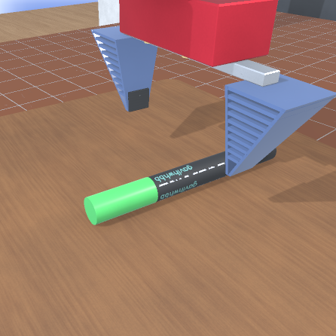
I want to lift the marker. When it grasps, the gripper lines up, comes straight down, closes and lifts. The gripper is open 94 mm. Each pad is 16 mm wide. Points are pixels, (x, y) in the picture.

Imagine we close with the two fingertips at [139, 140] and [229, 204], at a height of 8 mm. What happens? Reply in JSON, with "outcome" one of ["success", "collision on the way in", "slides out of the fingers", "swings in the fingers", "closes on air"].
{"outcome": "success"}
